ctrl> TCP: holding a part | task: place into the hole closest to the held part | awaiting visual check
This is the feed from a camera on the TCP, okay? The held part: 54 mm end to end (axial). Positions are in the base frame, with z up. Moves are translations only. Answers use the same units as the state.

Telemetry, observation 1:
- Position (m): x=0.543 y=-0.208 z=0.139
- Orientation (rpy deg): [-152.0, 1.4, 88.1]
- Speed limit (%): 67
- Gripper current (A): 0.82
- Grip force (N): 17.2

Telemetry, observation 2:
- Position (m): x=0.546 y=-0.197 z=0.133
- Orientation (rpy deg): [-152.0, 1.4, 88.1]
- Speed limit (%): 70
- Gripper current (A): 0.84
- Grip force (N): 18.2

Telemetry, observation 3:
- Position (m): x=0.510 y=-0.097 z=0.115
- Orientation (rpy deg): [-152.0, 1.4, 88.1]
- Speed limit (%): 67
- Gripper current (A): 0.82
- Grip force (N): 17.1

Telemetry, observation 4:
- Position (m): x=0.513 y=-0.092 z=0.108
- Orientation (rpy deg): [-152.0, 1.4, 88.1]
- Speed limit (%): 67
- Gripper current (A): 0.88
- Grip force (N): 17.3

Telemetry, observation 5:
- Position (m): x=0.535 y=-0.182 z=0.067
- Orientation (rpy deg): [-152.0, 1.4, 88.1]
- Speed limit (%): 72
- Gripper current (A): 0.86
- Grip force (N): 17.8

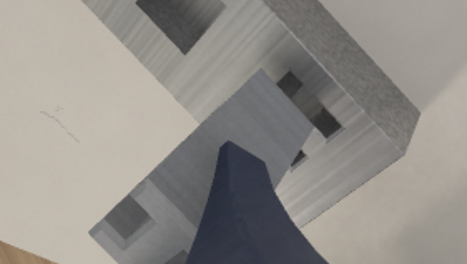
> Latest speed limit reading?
72%
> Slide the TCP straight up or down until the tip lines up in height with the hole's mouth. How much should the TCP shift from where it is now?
x=0.000 y=0.000 z=-0.008
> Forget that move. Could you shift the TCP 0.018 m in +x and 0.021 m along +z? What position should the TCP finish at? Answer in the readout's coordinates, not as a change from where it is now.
x=0.553 y=-0.182 z=0.088
